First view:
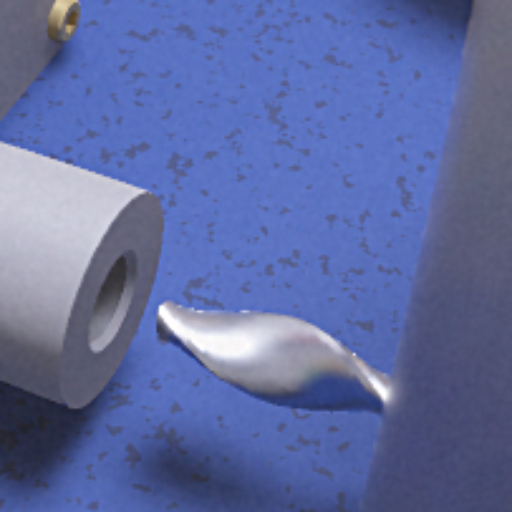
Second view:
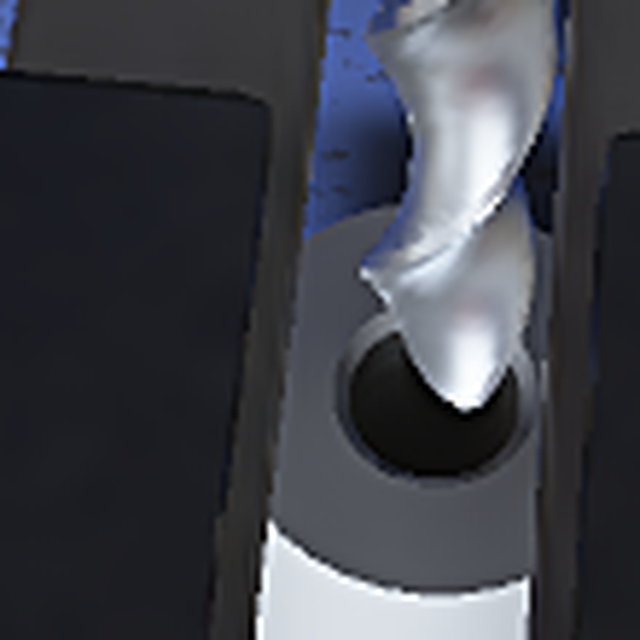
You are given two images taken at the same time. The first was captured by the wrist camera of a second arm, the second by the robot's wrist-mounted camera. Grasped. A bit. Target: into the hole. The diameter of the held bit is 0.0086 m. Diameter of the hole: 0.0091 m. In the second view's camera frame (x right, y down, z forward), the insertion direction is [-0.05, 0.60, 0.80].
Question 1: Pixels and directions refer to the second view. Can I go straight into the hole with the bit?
Yes. It's lined up and straight, so push it straight in.
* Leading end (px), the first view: (167, 321)
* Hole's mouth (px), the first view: (113, 301)
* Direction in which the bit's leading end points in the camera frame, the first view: [-0.91, -0.34, 0.23]
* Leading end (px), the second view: (442, 337)
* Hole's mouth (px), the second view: (435, 391)
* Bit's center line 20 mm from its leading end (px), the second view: (454, 142)
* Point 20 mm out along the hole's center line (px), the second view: (456, 197)
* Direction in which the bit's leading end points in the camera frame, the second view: [-0.02, 0.58, 0.82]
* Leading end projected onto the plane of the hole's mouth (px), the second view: (436, 391)
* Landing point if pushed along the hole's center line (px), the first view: (113, 301)
